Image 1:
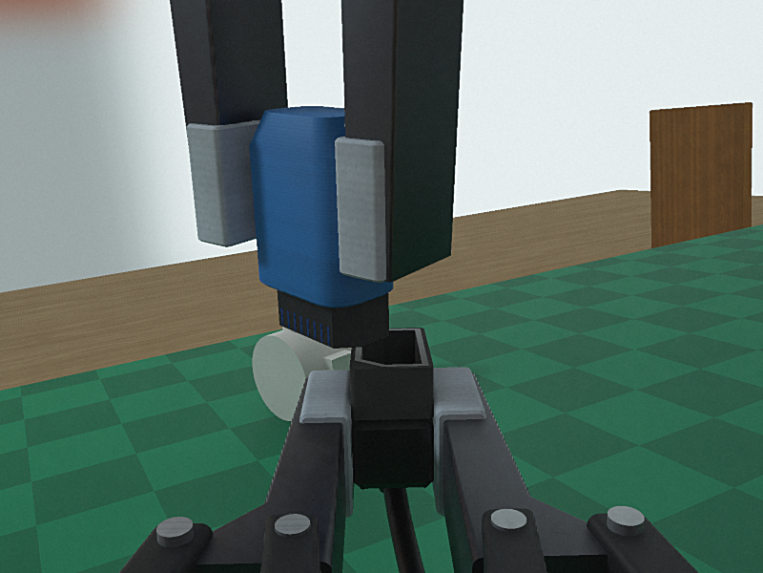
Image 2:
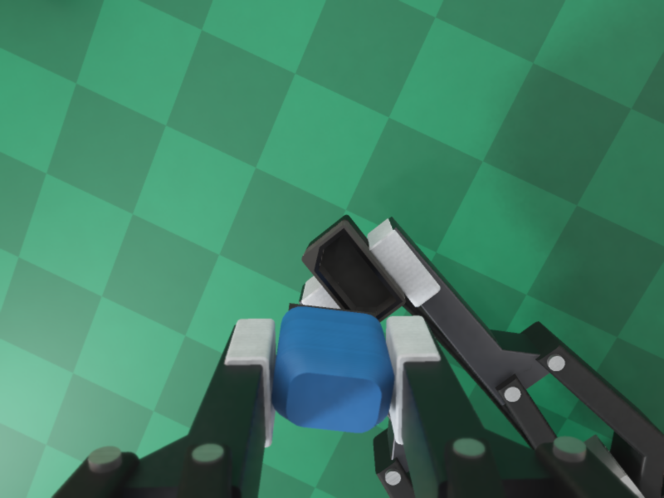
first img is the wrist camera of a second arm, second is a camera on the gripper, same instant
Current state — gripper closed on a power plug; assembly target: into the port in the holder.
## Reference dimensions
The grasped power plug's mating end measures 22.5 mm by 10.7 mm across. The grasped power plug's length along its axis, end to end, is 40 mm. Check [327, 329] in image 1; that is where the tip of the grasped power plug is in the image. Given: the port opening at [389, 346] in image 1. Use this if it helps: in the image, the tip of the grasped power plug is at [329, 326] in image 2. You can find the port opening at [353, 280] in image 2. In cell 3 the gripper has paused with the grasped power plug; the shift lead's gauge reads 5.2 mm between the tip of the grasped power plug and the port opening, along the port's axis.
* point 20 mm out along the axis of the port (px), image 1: [388, 246]
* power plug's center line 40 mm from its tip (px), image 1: [317, 113]
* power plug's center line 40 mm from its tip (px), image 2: [333, 402]
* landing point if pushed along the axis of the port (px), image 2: [330, 320]
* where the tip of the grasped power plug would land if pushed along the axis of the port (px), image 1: [328, 355]

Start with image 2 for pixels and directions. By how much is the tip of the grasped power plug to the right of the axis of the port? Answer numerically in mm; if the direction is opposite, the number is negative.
-6.1

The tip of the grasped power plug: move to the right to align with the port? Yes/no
yes

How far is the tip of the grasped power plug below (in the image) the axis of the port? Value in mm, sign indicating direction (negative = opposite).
11.4

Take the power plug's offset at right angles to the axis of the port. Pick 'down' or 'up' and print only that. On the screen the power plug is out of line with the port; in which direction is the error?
down

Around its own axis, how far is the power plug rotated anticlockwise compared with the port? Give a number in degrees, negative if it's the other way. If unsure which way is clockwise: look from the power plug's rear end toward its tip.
44

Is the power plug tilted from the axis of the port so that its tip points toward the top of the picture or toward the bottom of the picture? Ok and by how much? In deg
up, 5°

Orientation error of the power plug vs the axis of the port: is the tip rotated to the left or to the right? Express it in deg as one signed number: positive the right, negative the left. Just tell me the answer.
-4

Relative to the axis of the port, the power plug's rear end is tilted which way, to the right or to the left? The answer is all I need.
right

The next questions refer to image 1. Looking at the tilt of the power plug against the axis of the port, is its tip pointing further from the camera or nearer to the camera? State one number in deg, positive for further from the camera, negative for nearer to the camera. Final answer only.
7

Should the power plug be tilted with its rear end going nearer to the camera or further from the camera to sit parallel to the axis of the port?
further
